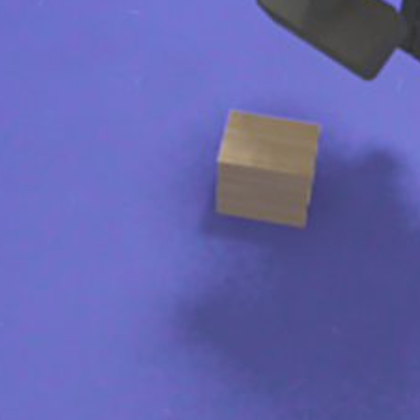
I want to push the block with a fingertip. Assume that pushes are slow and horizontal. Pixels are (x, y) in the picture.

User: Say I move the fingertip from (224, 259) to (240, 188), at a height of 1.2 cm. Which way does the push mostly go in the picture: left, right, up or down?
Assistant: up

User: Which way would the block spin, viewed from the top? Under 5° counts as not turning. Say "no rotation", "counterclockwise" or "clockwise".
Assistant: clockwise
